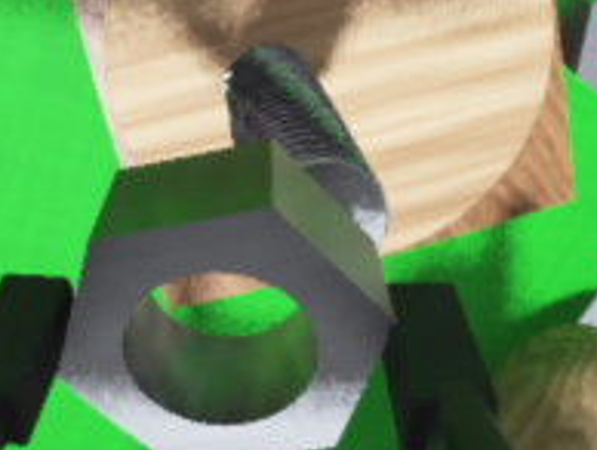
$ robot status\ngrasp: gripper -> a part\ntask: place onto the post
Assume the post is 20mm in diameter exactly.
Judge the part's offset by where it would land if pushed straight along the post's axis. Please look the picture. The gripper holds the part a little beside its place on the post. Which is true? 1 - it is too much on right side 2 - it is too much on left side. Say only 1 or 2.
2
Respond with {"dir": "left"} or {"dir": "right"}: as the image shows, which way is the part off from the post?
{"dir": "left"}
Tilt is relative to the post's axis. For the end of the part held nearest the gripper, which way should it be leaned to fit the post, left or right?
right
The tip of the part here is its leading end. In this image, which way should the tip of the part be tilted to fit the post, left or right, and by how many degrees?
Left, 6 degrees
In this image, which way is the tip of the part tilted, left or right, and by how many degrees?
Right, 6 degrees
